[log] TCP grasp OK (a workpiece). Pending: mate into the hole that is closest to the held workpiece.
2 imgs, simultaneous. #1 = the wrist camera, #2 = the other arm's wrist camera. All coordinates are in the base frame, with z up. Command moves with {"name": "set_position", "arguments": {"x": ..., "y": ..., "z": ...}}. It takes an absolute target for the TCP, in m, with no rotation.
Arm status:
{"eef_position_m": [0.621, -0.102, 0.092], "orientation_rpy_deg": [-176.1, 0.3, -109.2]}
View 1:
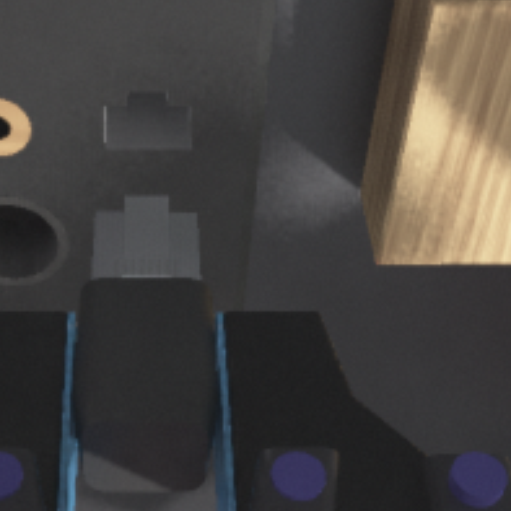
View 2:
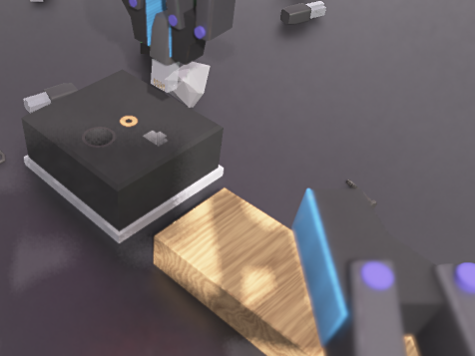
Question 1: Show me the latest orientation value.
[-176.1, 0.3, -109.2]
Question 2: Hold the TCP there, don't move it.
{"name": "set_position", "arguments": {"x": 0.621, "y": -0.102, "z": 0.092}}
